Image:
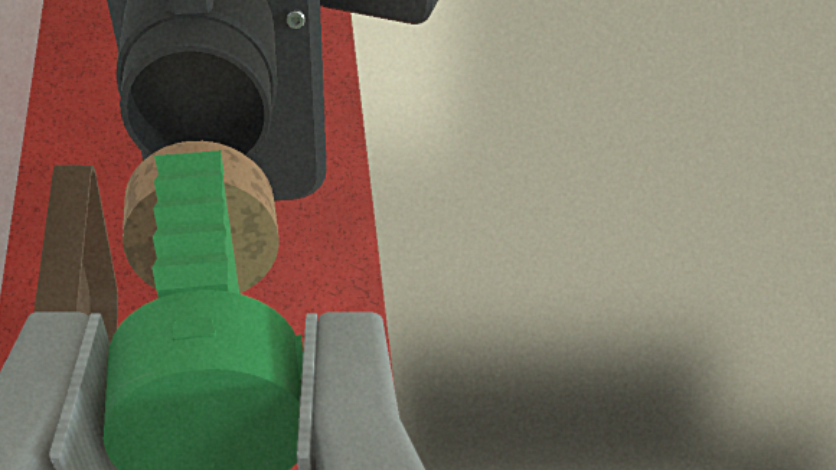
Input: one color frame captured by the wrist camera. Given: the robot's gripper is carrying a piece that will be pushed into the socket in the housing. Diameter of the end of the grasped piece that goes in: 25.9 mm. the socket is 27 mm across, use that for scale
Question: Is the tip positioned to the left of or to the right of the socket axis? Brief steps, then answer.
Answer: Tip at (200, 201), socket at (196, 114)
Gap along the axis ≈ 30.1 mm
Pushed straight in, it lands at (203, 105)
Its miss has a component of 6.6 px right
Scale that way ≈ 5.13 px/mm
Offset = 6.6 / 5.13 = 1.3 mm
Answer: Right
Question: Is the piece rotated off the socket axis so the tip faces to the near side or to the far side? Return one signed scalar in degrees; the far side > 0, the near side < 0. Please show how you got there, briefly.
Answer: If it were straight, the piece would be seen about 38° from end-on
It's seen about 36° from end-on
Its tail end leans 38 - 36 = 2° to the near side, so its tip points to the far side
Answer: +2
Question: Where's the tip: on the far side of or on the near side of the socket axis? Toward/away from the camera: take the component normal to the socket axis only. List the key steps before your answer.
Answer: Tip at (200, 201), socket at (196, 114)
Gap along the axis ≈ 30.1 mm
Pushed straight in, it lands at (203, 105)
Its miss has a component of 9.0 px to the near side
Scale that way ≈ 4.41 px/mm
Offset = 9.0 / 4.41 = 2.0 mm
Answer: Near side
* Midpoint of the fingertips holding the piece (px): (213, 366)
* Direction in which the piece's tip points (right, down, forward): [-0.14, -0.74, 0.65]
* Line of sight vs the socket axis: 33°
